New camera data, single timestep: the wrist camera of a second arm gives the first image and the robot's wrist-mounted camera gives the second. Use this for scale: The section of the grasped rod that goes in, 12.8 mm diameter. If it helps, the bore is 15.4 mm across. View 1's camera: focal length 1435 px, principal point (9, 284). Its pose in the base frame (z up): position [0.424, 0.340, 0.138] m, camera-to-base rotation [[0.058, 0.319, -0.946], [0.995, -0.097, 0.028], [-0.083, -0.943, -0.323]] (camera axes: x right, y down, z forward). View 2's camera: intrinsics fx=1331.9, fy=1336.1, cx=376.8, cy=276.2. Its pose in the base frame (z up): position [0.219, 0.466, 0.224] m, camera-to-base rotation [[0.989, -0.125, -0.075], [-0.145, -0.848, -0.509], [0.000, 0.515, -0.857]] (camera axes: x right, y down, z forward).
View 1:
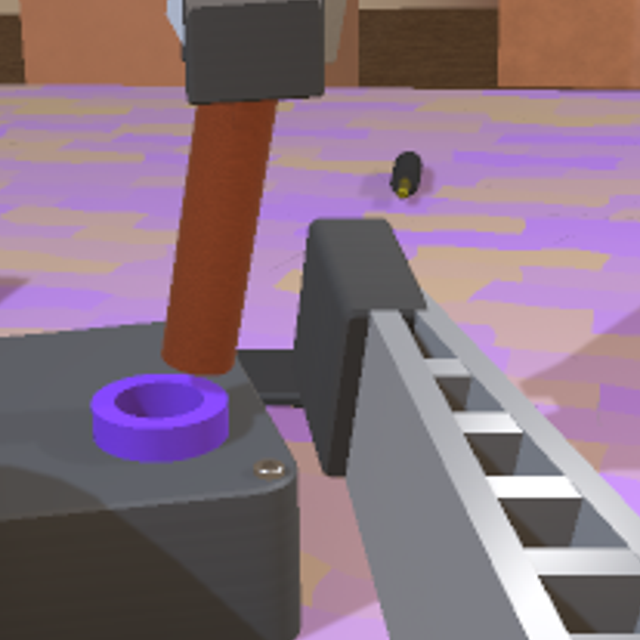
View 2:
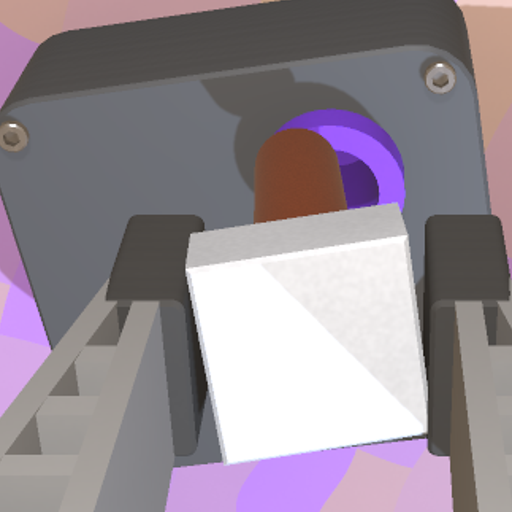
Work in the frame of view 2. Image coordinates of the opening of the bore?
(330, 193)
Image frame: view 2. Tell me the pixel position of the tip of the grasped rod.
(296, 168)
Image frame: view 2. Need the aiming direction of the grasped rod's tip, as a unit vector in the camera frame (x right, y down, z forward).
[-0.08, -0.36, 0.93]
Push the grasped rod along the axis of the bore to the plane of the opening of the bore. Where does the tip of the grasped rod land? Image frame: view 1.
(198, 387)
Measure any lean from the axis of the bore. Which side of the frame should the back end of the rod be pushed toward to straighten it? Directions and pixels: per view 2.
Left
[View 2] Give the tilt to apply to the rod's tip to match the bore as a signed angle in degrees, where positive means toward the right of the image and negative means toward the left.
+4°
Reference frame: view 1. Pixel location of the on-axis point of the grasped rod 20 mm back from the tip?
(213, 253)
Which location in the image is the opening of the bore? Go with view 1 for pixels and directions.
(159, 399)
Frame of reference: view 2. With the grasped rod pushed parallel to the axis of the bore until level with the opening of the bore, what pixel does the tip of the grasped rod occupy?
(298, 153)
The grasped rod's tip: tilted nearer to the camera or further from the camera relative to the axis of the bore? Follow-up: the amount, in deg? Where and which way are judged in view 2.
10 degrees further
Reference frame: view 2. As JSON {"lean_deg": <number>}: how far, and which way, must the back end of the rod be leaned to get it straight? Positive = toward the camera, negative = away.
{"lean_deg": -10}
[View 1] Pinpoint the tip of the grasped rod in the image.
(197, 358)
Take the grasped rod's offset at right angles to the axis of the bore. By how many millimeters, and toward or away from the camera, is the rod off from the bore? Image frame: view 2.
6.5 mm toward the camera.
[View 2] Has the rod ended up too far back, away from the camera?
No
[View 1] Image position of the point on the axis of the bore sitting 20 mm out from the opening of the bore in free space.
(153, 291)
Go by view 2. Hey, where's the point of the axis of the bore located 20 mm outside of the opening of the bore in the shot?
(326, 257)
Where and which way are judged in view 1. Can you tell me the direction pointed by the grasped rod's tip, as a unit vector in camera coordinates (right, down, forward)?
[-0.08, 0.91, 0.41]
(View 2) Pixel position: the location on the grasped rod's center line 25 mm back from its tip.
(301, 221)
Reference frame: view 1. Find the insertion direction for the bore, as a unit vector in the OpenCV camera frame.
[0.08, 0.94, 0.32]
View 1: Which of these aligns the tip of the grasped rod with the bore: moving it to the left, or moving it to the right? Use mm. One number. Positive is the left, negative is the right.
7.0
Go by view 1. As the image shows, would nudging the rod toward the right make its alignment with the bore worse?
Yes
